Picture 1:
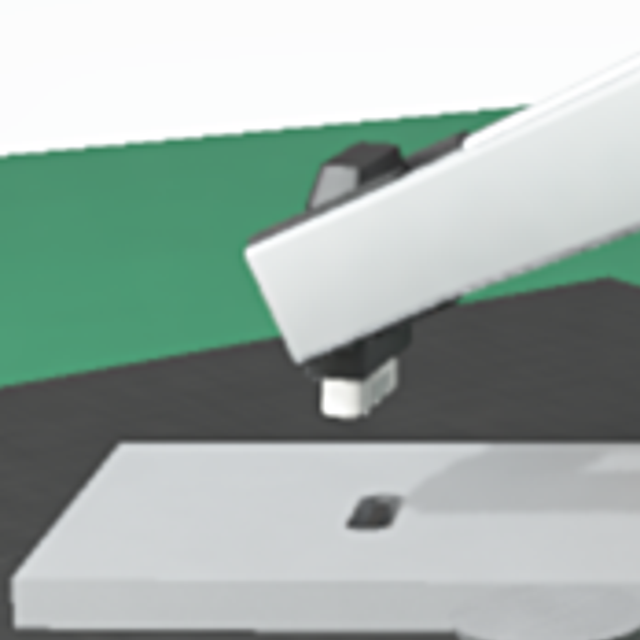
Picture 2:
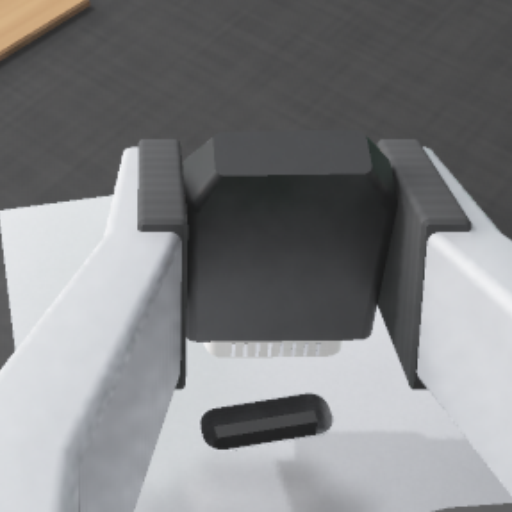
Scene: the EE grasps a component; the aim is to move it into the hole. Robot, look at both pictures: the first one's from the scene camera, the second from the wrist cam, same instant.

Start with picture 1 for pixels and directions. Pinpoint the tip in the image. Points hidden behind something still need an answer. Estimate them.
(359, 398)
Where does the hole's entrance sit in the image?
(375, 512)
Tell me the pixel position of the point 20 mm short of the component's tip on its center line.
(359, 283)
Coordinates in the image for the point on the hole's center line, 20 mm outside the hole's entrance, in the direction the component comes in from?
(370, 397)
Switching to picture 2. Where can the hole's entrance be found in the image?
(266, 421)
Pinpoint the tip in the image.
(272, 337)
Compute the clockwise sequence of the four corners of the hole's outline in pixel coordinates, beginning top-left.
(196, 411), (323, 390), (337, 431), (206, 452)
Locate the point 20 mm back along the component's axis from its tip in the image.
(280, 257)
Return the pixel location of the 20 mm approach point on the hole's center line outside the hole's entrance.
(275, 347)
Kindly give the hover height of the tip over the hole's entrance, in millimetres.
19.7 mm
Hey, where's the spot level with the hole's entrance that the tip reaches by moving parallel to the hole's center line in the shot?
(264, 410)
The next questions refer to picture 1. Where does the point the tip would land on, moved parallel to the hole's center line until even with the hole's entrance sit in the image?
(364, 512)
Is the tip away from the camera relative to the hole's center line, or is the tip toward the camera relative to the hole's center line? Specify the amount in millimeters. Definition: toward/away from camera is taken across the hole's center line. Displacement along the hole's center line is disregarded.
Away, 0.5 mm
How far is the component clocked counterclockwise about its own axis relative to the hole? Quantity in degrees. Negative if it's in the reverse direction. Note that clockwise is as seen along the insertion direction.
-10
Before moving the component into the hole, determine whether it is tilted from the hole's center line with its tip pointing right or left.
Left
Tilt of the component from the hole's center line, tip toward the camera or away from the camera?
Away
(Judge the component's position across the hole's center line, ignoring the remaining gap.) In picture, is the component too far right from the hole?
No
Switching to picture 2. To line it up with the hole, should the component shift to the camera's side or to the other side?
the camera's side
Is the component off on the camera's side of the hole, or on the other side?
the other side
